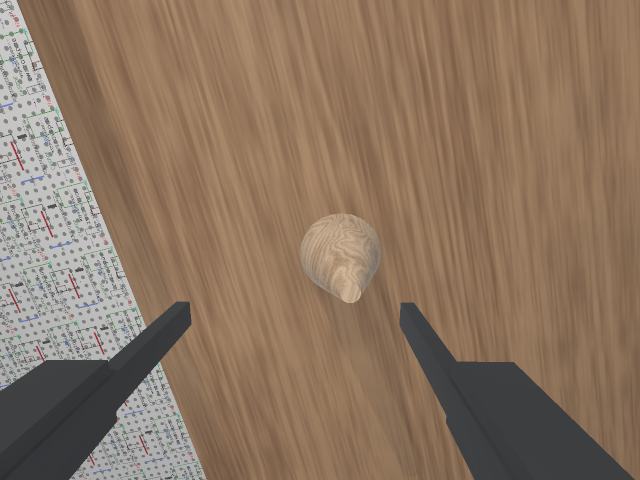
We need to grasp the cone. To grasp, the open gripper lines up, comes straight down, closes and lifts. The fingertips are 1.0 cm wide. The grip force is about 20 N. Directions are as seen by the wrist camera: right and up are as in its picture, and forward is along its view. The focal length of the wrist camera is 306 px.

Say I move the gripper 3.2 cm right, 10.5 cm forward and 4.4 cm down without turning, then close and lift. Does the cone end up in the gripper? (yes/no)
no
